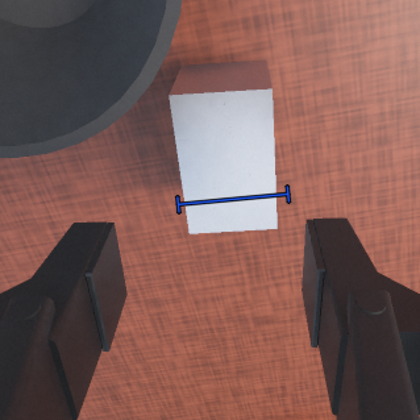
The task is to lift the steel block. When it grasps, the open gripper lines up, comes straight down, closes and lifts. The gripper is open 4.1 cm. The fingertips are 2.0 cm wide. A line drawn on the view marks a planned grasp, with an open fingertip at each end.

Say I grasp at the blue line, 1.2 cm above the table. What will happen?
It's held firmly, and lifts cleanly.
